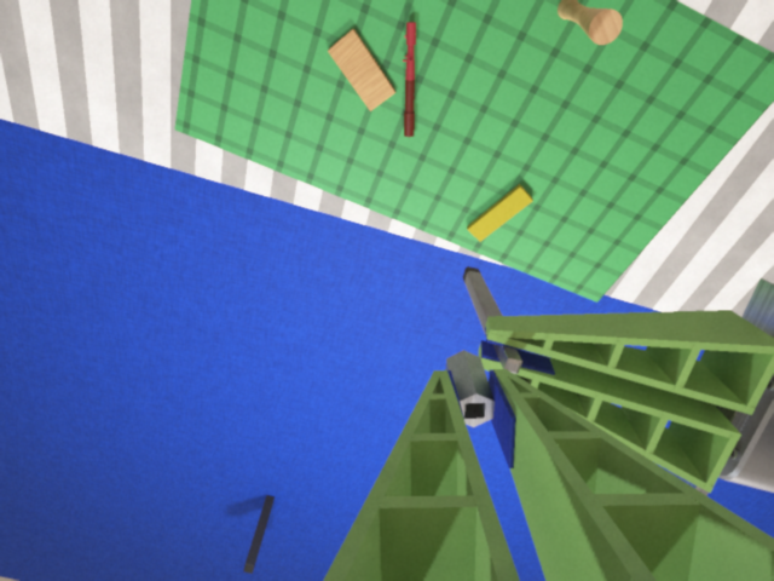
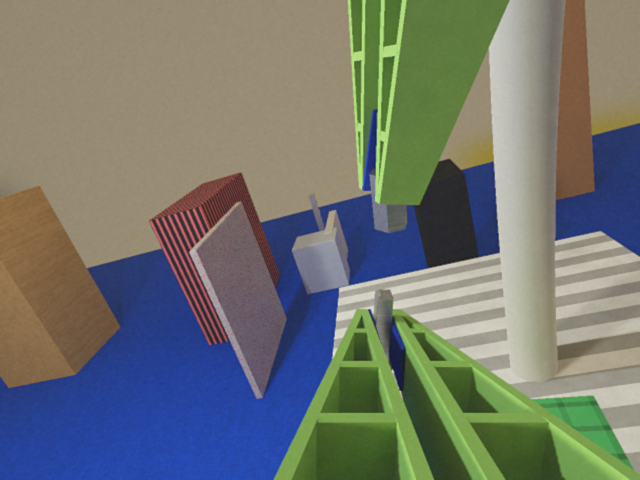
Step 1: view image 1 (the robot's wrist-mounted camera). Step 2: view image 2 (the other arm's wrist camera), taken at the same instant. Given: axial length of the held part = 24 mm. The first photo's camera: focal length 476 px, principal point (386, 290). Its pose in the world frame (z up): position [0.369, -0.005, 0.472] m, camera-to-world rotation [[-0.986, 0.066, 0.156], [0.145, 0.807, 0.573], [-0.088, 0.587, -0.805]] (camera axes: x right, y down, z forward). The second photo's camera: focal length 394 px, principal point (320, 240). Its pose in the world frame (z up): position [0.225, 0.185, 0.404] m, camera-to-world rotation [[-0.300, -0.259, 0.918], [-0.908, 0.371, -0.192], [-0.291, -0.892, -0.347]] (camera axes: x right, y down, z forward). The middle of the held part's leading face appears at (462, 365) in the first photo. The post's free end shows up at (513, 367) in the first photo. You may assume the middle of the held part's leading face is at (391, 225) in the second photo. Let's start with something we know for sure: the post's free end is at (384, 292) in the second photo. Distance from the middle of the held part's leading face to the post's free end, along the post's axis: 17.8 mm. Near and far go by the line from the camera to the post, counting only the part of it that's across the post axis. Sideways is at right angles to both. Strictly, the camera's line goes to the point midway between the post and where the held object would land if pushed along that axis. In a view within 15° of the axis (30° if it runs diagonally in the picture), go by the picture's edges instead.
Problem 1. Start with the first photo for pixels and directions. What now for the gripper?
Tilt the held part's rear end 10° toward the viewer, pivoting on its leading end. Roll it 12° clockwise, as seen from its rear end. Shift the held part 18.3 mm to the right and 18.3 mm away from the viewer. Then guide it straight on.
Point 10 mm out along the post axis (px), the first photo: (519, 380)
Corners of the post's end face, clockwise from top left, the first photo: (509, 361), (521, 363), (518, 374), (505, 372)
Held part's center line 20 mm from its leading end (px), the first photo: (472, 402)
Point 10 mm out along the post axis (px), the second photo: (385, 268)
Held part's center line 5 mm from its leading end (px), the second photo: (390, 214)
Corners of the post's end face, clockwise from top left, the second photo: (376, 288), (390, 288), (392, 295), (378, 295)
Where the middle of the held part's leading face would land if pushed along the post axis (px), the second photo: (388, 263)
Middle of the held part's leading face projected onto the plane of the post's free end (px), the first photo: (457, 344)
